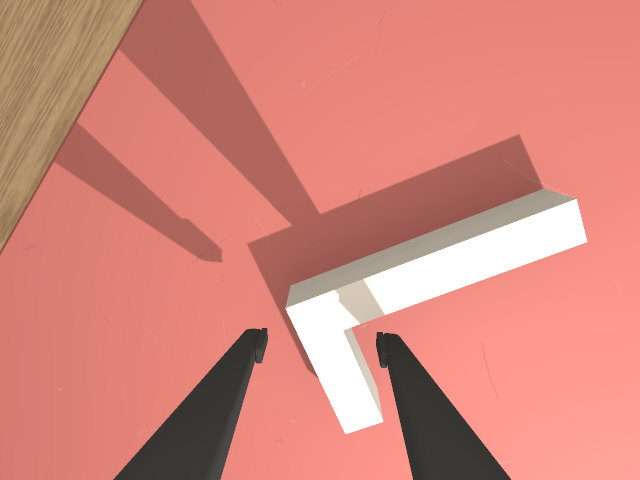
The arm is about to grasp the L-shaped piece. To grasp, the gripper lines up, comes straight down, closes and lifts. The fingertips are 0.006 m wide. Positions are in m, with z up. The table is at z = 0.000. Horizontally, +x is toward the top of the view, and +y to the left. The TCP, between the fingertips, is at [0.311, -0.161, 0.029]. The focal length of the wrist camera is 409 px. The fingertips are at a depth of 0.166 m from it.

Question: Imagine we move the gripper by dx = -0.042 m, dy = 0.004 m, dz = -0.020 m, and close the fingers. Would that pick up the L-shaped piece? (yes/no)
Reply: no

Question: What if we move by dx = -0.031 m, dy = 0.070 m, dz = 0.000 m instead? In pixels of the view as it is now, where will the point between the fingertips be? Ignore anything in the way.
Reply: [158, 398]

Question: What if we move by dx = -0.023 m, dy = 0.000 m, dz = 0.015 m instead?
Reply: [321, 408]
